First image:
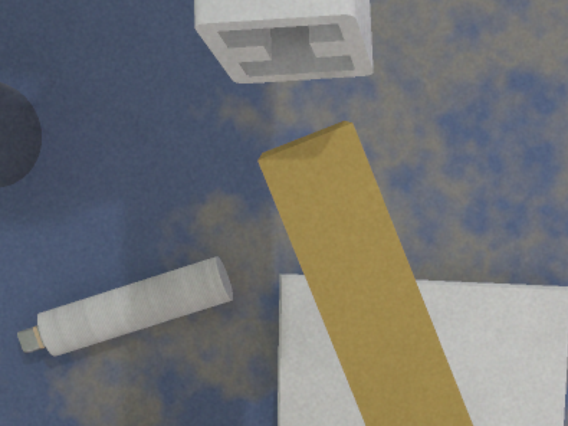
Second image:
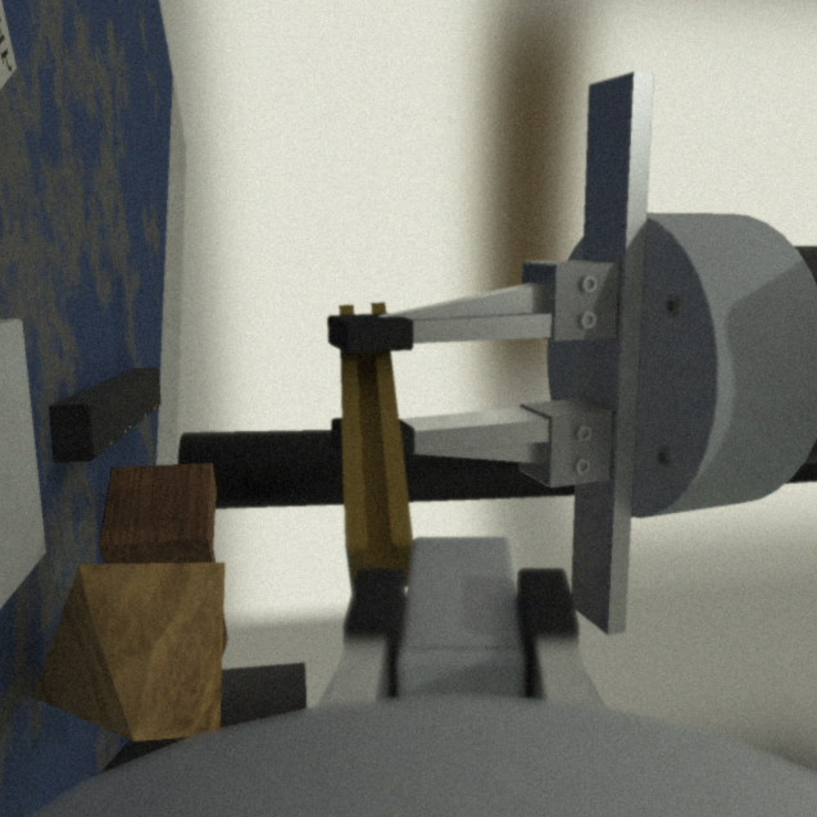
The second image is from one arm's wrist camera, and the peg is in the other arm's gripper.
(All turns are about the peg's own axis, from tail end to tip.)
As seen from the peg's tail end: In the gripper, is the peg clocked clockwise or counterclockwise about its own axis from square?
clockwise

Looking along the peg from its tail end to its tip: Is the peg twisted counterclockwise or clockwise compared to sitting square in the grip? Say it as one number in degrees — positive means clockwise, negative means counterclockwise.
4
